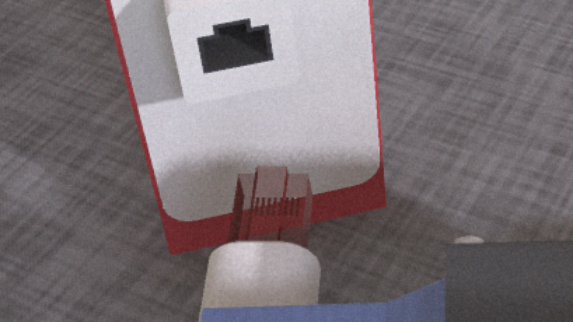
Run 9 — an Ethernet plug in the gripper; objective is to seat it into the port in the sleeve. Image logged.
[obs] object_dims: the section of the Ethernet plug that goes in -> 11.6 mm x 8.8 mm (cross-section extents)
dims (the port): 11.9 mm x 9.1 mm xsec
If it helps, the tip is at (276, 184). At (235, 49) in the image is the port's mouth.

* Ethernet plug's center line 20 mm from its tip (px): (262, 291)
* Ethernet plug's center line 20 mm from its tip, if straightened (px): (298, 273)
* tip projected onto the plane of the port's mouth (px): (242, 51)

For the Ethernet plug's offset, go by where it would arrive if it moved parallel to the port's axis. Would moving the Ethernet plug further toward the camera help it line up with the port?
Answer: Yes

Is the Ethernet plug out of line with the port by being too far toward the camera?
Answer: No

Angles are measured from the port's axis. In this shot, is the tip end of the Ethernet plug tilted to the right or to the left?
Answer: It's tilted to the right.

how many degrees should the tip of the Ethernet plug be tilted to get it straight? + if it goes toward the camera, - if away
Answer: -10°

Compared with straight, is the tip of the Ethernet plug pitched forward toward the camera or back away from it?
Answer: The tip is pitched forward toward the camera.

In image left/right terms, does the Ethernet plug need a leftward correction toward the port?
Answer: Yes

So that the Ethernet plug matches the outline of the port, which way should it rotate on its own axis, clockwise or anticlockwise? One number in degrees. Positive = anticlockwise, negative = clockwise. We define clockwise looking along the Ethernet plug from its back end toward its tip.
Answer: -2
